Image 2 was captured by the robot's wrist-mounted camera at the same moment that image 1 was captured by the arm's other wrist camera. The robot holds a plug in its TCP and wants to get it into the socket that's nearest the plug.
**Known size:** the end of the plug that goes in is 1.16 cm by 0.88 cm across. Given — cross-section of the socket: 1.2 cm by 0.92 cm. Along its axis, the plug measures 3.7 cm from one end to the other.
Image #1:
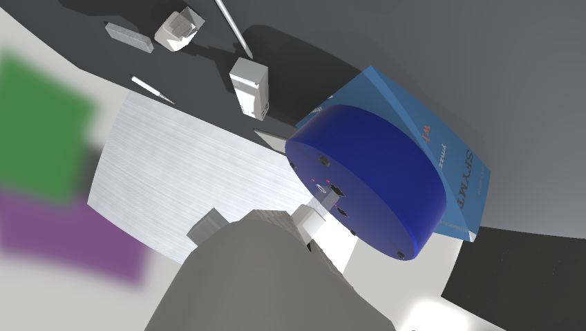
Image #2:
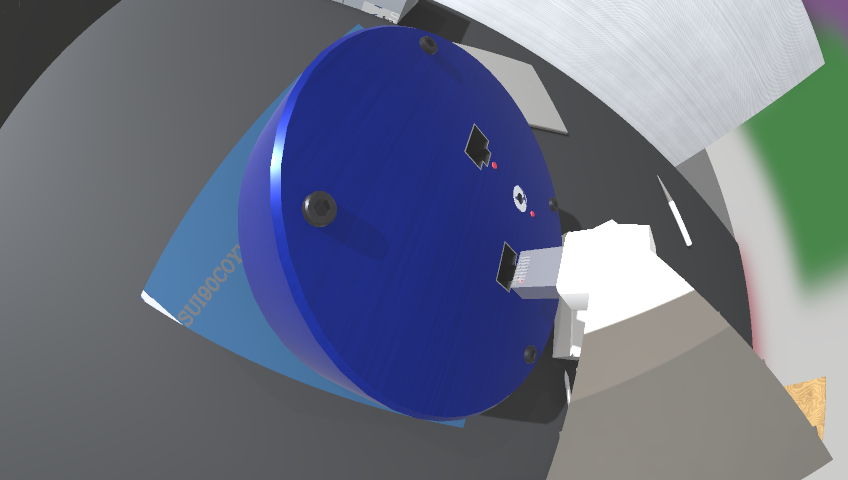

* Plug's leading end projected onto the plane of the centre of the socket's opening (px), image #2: (510, 276)
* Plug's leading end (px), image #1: (331, 192)
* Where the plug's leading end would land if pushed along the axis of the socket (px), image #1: (335, 188)
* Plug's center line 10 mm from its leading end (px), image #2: (552, 272)
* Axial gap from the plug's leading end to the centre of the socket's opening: 0.003 m

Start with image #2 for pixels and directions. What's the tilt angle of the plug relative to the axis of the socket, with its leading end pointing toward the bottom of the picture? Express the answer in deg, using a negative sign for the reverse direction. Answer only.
-1
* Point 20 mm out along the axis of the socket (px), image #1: (313, 216)
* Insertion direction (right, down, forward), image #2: [-0.69, 0.14, 0.71]
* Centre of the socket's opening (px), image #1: (337, 191)
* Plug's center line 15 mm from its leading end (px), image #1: (314, 212)
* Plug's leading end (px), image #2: (521, 275)
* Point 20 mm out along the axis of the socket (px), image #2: (573, 259)

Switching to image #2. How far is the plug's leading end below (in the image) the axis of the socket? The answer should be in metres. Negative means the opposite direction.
0.003

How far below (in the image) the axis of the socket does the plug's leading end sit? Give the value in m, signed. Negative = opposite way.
0.003

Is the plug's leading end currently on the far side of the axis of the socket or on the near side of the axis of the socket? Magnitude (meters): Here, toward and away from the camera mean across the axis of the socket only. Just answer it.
Far side, 0.001 m

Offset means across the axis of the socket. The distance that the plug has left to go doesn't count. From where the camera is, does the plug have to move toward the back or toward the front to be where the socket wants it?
front

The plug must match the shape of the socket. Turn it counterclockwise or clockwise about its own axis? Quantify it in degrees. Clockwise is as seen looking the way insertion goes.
Counterclockwise, 4 deg
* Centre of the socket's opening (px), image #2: (507, 266)
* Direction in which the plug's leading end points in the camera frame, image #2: [-0.65, 0.12, 0.75]
